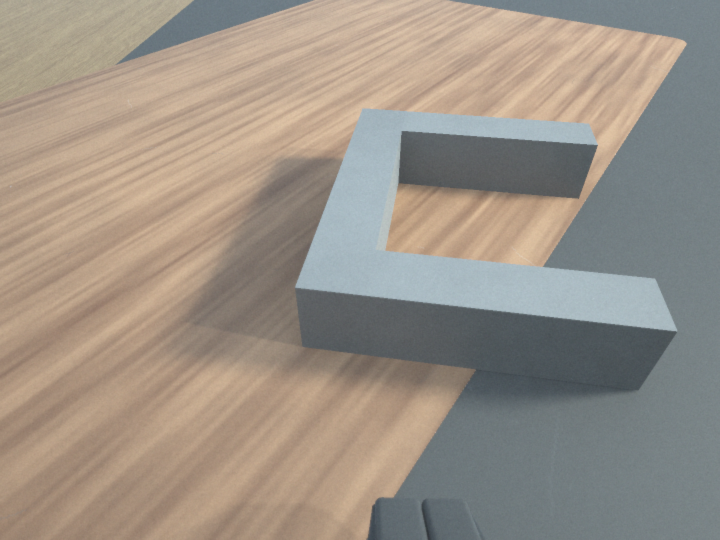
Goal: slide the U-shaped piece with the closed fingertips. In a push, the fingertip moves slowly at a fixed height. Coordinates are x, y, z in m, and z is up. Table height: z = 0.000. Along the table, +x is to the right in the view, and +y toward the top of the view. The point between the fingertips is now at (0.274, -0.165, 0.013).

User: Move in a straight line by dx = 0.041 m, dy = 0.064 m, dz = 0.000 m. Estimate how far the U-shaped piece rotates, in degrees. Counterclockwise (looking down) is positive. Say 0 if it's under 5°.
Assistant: 14
